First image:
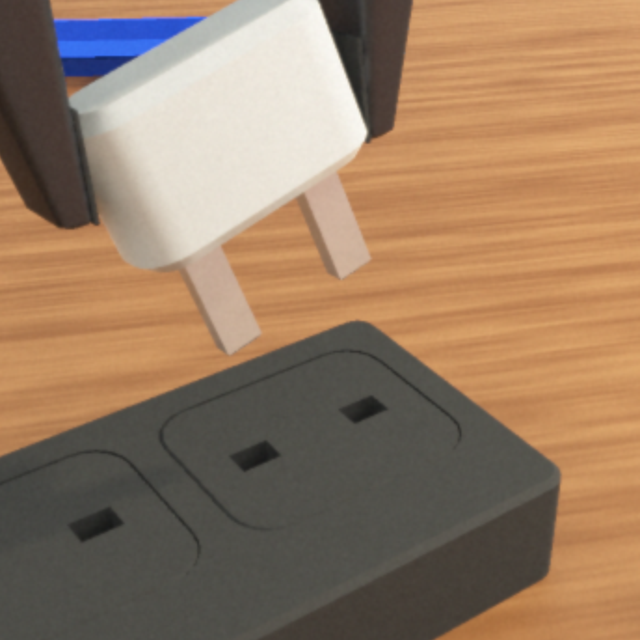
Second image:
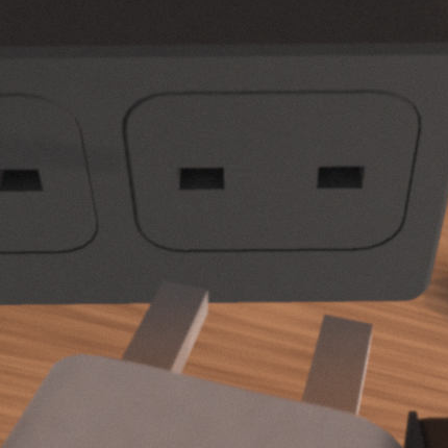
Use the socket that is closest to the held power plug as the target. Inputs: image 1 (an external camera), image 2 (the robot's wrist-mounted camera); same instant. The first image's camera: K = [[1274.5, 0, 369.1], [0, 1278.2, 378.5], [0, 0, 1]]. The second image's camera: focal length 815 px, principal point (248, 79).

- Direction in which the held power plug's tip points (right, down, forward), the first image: [0.33, 0.78, 0.54]
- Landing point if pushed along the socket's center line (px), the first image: (300, 431)
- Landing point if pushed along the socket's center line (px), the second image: (261, 173)

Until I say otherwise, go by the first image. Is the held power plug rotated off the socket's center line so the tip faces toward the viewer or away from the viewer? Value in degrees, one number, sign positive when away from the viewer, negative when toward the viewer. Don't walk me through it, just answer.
-2.2

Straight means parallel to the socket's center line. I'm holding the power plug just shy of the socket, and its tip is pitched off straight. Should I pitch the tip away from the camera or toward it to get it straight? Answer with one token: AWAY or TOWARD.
AWAY
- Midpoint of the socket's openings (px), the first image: (310, 432)
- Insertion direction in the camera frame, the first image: [-0.01, 0.81, 0.58]
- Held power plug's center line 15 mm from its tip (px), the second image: (234, 397)
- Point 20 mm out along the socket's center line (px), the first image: (308, 333)

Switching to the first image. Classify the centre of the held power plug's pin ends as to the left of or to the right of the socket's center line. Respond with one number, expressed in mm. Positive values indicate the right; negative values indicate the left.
-1.8

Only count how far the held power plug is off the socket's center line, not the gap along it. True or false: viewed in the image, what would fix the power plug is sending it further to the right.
True
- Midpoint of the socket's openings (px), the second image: (270, 178)
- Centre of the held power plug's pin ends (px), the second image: (265, 310)
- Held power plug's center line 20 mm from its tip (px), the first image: (248, 197)

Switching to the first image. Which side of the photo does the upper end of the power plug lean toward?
The left.

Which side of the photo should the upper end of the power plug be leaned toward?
The right.
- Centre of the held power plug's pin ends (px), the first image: (296, 305)
